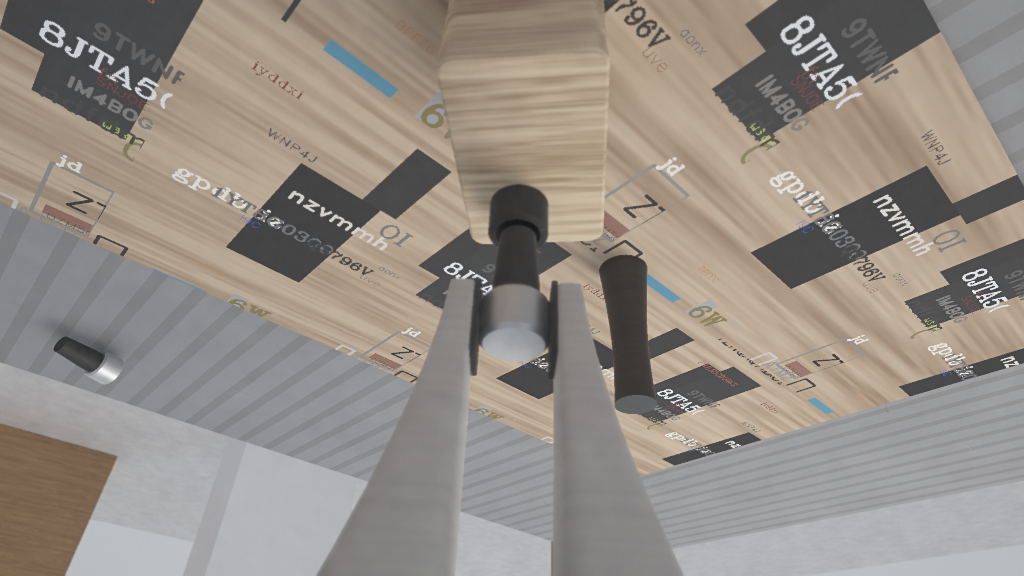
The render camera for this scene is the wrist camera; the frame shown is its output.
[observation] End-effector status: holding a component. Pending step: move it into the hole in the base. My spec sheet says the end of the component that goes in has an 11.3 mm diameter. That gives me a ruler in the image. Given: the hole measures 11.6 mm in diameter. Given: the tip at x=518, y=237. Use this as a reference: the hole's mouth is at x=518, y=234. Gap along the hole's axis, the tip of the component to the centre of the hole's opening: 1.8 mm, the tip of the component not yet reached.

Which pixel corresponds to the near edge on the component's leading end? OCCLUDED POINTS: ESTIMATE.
x=518, y=225
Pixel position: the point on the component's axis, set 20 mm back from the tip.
x=515, y=301
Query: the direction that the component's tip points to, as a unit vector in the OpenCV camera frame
[0.04, -0.80, 0.60]
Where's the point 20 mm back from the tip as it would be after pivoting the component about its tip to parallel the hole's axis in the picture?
x=515, y=301
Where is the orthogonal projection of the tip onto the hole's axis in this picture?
x=517, y=240
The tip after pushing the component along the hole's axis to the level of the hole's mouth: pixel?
x=518, y=232
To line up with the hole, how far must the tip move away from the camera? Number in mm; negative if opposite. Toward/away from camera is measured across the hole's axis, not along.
0.9
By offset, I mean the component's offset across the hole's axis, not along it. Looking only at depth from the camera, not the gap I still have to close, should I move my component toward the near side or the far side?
Toward the far side.
